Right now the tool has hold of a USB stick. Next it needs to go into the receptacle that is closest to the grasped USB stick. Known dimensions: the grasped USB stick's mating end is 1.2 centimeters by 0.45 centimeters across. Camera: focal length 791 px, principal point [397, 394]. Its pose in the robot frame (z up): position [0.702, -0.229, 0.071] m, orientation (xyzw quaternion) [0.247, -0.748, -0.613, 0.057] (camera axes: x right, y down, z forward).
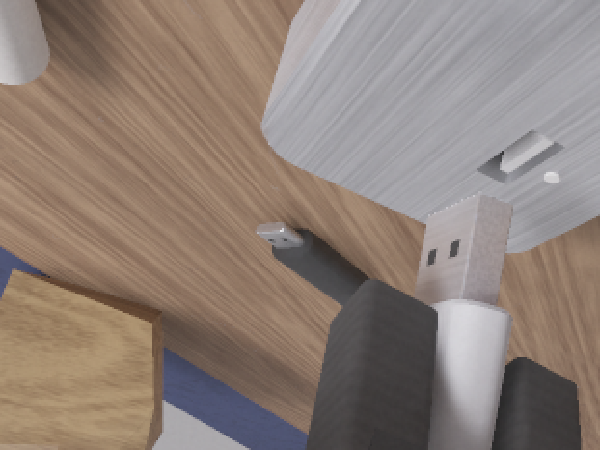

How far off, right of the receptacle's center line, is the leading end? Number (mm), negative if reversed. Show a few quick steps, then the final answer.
Leading end at [469, 209], receptacle at [518, 159]
Gap along the axis ≈ 11.7 mm
Pushed straight in, it lands at [488, 119]
Its miss has a component of 37.5 px left
Scale that way ≈ 8.37 px/mm
Offset = 37.5 / 8.37 = 4.5 mm
So: -4.5

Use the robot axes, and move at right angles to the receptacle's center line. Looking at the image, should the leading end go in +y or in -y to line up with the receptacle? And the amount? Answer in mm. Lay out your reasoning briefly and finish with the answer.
Move right ≈ 4.5 mm, along [-0.89, -0.46, 0.00]
Move away from the camera ≈ 7.0 mm, along [-0.46, 0.89, 0.00]
y: 4.5 × -0.46 + 7.0 × 0.89 = 4.2 mm
So: 4.2 mm +y

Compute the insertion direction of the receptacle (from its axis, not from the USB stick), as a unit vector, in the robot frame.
[0.00, 0.00, -1.00]

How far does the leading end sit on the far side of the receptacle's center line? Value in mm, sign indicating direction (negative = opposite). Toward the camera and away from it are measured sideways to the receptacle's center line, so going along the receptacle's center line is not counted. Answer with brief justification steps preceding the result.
Leading end at [469, 209], receptacle at [518, 159]
Gap along the axis ≈ 11.7 mm
Pushed straight in, it lands at [488, 119]
Its miss has a component of 33.5 px toward the camera
Scale that way ≈ 4.79 px/mm
Offset = 33.5 / 4.79 = 7.0 mm
So: -7.0

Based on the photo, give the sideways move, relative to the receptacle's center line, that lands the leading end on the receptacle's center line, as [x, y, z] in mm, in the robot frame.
[-7.2, 4.2, 0.0]

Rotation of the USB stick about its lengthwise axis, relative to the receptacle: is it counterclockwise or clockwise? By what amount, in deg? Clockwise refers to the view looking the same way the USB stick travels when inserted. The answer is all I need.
0°

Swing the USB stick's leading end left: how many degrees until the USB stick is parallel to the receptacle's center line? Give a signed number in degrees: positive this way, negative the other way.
-2

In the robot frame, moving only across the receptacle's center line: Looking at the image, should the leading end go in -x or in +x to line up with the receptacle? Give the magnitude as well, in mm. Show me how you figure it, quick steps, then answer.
Move right ≈ 4.5 mm, along [-0.89, -0.46, 0.00]
Move away from the camera ≈ 7.0 mm, along [-0.46, 0.89, 0.00]
x: 4.5 × -0.89 + 7.0 × -0.46 = -7.2 mm
So: 7.2 mm -x

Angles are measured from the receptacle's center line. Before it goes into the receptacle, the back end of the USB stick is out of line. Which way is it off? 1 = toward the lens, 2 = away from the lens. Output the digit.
2

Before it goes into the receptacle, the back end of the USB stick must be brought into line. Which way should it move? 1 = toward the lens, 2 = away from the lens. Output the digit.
1

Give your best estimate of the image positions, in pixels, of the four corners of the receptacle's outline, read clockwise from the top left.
[475, 169], [532, 129], [566, 147], [506, 185]

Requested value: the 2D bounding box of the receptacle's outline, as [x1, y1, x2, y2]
[475, 129, 566, 185]

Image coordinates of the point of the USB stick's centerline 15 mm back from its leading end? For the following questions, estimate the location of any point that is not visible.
[446, 340]

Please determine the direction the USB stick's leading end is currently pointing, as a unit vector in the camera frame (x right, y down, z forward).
[0.18, -0.98, 0.09]

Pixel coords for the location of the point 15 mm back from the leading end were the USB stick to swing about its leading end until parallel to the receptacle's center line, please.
[441, 333]

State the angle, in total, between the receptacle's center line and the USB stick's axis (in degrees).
9

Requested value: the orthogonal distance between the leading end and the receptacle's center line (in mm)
8.3
